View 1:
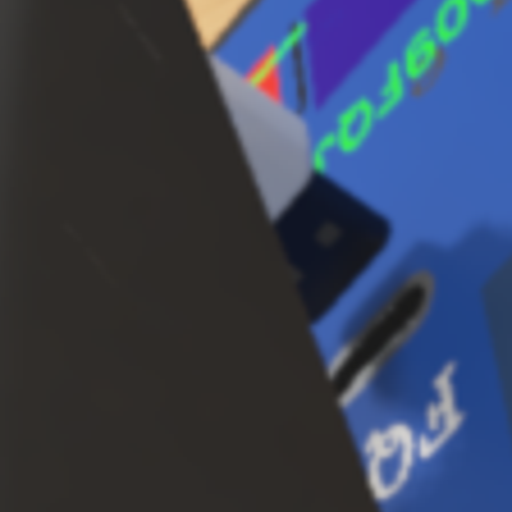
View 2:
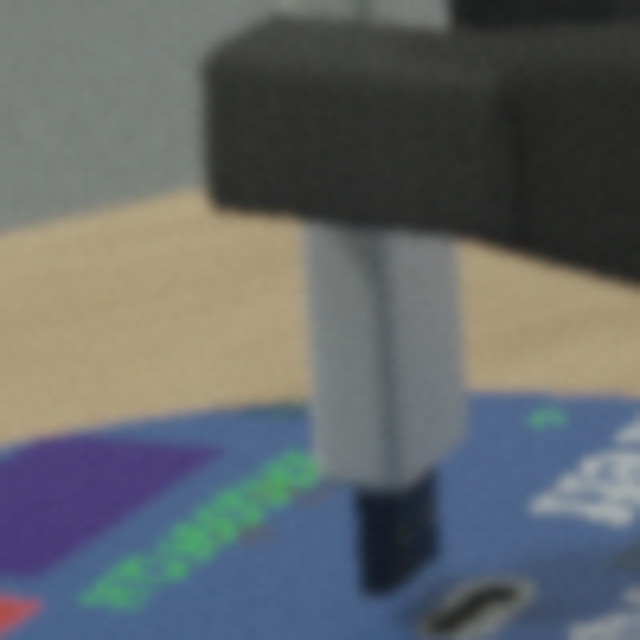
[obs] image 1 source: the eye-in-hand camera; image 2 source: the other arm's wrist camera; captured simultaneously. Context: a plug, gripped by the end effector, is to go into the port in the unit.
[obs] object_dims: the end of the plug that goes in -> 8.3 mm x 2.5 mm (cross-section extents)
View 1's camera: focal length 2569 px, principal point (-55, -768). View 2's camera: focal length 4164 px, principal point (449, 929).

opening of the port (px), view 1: (377, 342)
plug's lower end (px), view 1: (351, 274)
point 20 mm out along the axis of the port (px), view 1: (102, 148)
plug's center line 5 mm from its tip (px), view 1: (284, 227)
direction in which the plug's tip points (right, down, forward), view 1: [0.80, 0.59, 0.08]
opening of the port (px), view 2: (475, 610)
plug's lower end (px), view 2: (400, 575)
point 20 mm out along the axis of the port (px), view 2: (456, 271)
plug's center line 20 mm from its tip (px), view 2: (380, 236)
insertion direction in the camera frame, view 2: [0.05, 0.91, 0.42]
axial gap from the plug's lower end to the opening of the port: 2 mm
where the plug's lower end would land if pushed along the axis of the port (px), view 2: (402, 601)
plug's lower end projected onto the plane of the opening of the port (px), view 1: (372, 289)
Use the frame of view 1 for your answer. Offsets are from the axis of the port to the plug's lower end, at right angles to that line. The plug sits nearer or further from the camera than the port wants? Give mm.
Further, 4 mm.
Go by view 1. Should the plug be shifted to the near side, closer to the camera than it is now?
Yes
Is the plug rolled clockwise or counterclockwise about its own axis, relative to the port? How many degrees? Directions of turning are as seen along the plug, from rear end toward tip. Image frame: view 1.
2° counterclockwise
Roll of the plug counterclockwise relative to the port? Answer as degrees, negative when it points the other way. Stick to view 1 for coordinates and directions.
2
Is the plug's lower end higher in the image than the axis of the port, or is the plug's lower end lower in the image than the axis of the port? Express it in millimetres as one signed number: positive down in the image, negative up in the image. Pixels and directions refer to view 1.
-2
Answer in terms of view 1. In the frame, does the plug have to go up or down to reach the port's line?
It has to go down in the frame.
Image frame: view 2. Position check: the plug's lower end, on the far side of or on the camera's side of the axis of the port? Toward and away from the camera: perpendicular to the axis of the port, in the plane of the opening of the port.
far side
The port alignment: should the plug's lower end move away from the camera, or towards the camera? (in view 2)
towards
